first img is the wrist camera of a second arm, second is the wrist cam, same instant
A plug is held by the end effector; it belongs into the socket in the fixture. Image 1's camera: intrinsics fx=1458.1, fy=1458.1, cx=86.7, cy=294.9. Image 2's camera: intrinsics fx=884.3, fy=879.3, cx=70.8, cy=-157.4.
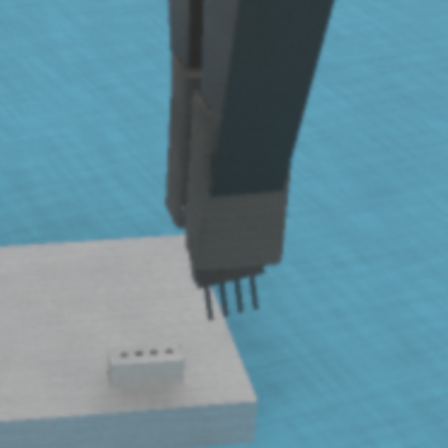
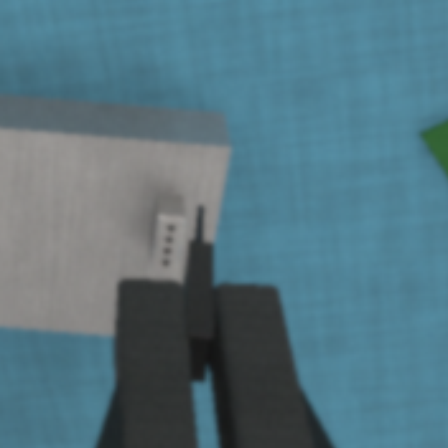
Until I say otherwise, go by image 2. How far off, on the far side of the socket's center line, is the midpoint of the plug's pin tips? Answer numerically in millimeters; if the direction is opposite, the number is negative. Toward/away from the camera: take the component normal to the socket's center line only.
-13

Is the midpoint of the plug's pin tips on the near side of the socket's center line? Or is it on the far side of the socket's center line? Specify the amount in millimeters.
Near side, 13 mm

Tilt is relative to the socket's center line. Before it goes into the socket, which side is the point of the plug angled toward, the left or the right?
It's angled toward the right.

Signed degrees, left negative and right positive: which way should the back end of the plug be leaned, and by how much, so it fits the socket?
+7°

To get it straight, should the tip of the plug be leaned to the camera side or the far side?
Lean it 8° to the far side.

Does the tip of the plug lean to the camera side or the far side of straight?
It leans to the camera side, by 8°.
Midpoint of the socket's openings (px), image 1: (146, 352)
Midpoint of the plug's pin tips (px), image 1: (233, 313)
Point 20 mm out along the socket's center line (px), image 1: (150, 249)
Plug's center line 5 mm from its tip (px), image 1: (229, 286)
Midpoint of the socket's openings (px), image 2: (168, 246)
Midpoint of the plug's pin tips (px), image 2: (198, 223)
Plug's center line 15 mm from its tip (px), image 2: (196, 318)
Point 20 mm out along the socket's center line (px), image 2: (177, 355)
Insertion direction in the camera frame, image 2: [0.03, -0.37, 0.93]
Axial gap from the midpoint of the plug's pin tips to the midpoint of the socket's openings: 8 mm
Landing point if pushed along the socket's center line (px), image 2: (193, 184)
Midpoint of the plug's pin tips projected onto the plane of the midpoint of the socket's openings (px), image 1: (230, 355)

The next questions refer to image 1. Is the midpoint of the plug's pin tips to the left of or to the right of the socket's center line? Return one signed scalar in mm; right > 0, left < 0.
14

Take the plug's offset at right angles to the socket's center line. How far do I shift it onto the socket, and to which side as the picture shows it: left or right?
14 mm to the left

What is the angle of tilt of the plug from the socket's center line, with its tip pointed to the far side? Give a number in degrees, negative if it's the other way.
-3
